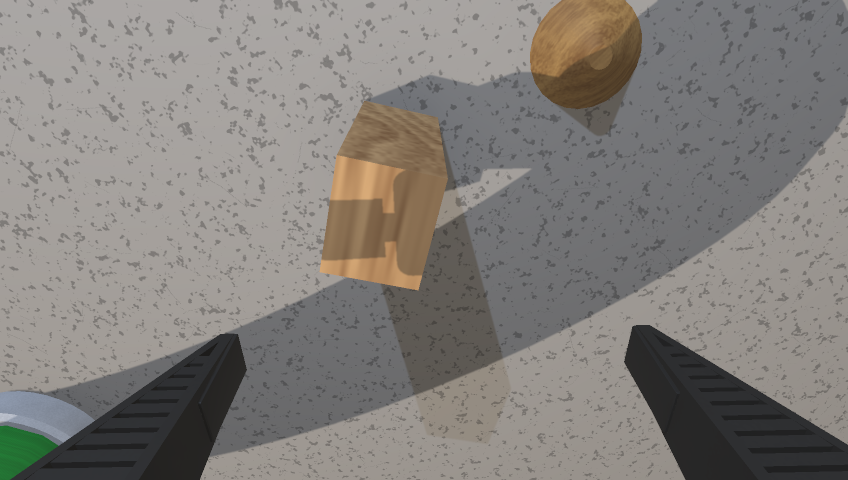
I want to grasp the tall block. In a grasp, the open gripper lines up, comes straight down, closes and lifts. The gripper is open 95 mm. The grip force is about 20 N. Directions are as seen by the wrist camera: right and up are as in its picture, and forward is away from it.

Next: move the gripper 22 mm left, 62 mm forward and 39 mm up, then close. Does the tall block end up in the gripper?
Yes

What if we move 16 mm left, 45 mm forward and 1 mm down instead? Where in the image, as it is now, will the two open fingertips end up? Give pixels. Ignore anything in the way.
(246, 323) and (523, 317)

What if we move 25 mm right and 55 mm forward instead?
(369, 315) and (629, 310)

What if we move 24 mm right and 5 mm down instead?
(340, 373) and (725, 365)

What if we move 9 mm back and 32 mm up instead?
(227, 220) and (645, 212)

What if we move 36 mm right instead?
(387, 351) and (772, 344)

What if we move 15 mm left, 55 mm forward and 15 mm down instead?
(260, 357) and (521, 351)

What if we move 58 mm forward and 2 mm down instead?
(303, 319) and (559, 313)

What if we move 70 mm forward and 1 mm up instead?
(311, 305) and (550, 301)
